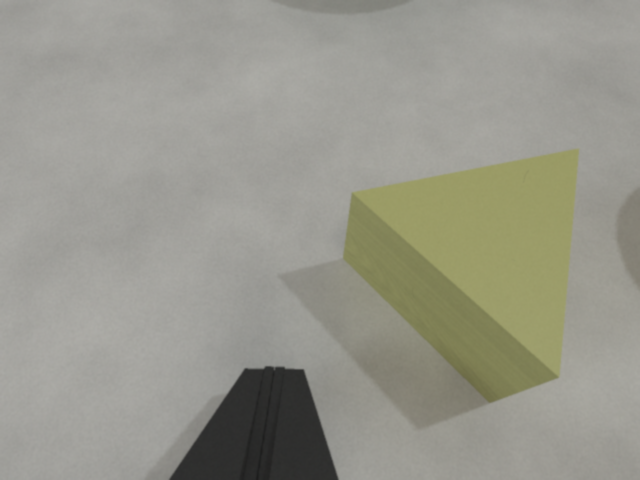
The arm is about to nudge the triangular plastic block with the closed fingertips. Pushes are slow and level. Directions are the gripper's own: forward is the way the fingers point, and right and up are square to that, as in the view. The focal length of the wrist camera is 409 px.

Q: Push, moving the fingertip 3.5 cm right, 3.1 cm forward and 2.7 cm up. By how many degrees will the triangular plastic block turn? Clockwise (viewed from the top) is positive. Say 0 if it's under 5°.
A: 25

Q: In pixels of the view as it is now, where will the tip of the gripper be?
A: [401, 243]
